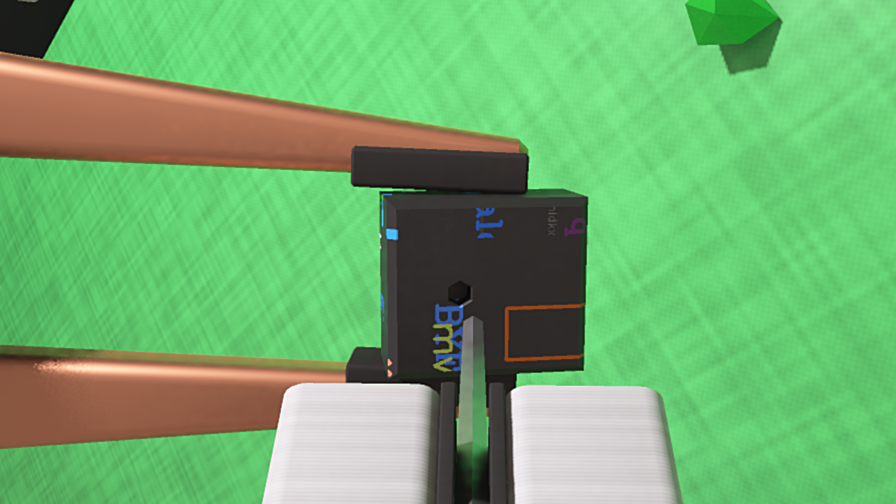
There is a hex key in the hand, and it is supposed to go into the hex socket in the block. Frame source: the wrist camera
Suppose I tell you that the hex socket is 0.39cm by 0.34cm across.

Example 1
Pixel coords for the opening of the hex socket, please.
[460, 294]
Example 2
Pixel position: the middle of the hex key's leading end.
[473, 326]
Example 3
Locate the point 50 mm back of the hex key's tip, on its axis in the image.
[472, 464]
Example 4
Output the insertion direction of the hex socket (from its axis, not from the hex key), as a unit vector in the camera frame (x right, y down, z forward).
[-0.15, -0.16, 0.98]
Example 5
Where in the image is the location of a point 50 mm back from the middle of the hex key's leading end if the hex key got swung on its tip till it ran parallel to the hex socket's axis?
[572, 460]
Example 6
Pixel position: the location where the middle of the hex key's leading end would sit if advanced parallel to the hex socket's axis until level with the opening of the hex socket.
[460, 309]
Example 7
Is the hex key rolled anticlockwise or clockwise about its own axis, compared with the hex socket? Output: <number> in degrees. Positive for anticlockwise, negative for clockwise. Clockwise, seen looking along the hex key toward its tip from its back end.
0
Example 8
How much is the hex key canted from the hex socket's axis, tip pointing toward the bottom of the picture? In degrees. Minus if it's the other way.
0
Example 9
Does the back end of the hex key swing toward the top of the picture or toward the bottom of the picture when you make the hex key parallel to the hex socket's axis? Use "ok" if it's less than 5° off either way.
ok
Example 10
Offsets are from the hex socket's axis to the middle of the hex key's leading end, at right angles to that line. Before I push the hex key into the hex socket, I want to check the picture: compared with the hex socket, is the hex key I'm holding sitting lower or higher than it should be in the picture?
lower
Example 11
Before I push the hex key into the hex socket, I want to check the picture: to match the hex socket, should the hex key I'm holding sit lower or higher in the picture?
higher
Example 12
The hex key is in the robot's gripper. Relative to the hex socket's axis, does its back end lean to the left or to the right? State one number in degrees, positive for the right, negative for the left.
-10
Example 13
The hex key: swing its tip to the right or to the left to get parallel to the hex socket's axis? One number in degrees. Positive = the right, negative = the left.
-10
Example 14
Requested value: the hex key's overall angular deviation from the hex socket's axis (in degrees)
10°
